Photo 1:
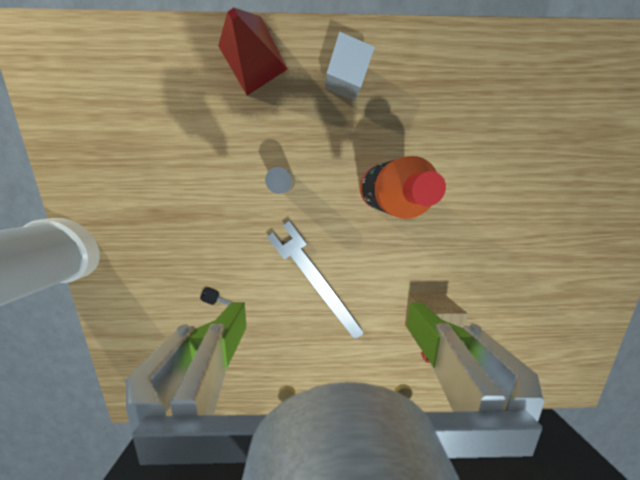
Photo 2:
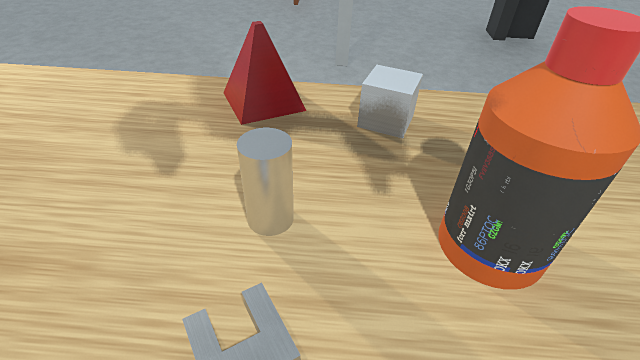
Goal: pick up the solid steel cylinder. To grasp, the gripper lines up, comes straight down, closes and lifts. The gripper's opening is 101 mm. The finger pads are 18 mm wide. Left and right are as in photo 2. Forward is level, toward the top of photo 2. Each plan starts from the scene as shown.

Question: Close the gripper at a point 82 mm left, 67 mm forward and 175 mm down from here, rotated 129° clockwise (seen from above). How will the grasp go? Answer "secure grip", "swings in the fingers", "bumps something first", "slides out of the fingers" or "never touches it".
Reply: bumps something first

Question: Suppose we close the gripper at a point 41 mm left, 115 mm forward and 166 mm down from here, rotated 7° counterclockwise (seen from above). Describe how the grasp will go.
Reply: The fingers miss it, and close on air.

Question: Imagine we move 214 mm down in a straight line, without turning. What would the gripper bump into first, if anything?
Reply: The wrench

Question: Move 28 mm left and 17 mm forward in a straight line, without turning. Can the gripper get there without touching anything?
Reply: Yes.

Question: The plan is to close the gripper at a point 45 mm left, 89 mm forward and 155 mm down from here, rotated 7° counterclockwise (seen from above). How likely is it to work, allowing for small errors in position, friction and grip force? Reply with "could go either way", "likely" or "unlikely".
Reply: likely

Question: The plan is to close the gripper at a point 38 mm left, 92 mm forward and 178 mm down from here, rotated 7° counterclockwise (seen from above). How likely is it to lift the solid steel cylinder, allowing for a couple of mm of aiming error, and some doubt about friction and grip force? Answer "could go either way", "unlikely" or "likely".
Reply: likely
